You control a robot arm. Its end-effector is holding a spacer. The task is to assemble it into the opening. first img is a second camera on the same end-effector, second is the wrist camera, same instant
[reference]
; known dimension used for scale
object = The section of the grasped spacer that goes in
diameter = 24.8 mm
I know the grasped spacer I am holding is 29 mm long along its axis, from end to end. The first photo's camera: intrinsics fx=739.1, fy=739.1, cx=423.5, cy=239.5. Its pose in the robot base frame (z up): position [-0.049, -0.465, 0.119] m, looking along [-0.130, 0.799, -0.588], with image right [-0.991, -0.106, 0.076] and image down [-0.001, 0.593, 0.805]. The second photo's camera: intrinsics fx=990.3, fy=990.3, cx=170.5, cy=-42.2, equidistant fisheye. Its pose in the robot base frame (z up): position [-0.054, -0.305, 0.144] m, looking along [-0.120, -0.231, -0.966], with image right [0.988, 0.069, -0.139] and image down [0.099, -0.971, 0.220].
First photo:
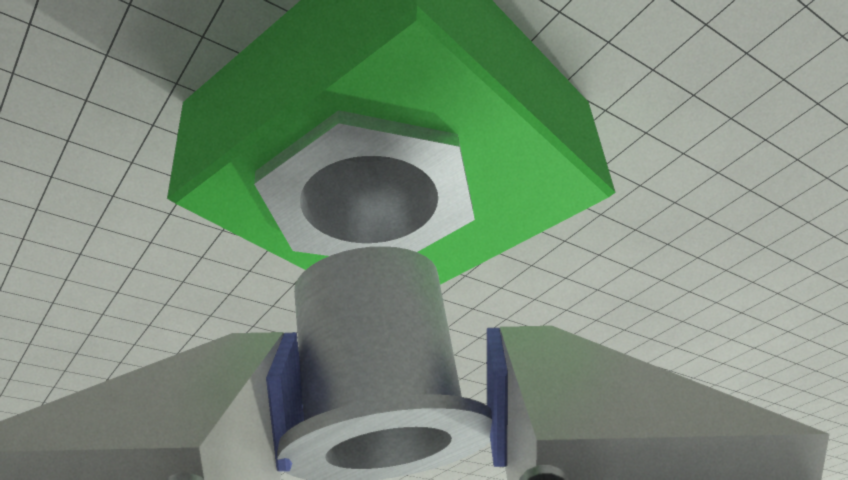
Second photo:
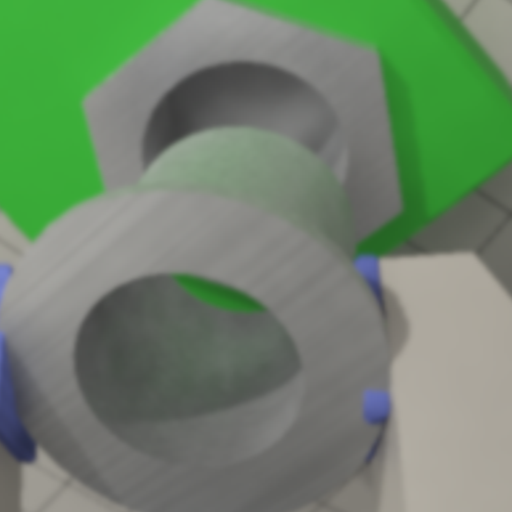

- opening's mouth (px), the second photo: [244, 158]
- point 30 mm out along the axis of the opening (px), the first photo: [375, 344]

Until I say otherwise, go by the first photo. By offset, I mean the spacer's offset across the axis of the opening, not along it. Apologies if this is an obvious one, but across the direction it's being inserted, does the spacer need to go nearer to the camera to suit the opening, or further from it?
further
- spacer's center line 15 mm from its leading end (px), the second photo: [216, 299]
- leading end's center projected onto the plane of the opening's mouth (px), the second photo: [252, 163]

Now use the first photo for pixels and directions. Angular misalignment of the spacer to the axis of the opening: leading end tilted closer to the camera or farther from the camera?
closer

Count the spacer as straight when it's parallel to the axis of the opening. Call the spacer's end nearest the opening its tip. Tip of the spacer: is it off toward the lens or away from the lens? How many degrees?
Toward the lens, 3.8°

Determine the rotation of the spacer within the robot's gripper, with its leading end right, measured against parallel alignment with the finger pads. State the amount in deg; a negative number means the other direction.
-8.3
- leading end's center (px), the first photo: [367, 285]
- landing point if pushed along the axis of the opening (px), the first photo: [363, 200]
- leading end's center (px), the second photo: [241, 234]
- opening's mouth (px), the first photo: [369, 202]
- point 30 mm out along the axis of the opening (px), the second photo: [221, 283]

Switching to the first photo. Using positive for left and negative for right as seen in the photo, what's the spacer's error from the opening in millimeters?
+1.1 mm

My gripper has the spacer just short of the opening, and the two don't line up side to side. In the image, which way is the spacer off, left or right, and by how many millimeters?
Left, 1.1 mm
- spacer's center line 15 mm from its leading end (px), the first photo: [377, 365]
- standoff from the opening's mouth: 18.7 mm
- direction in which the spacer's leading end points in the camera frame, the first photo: [-0.16, -0.84, 0.52]

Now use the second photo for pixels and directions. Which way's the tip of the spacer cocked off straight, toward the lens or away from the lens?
Away

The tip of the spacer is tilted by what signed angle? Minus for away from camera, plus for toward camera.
-3.2°

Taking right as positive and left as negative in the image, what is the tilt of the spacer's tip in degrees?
5.3°

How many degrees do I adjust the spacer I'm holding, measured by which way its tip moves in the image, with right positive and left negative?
-5.3°
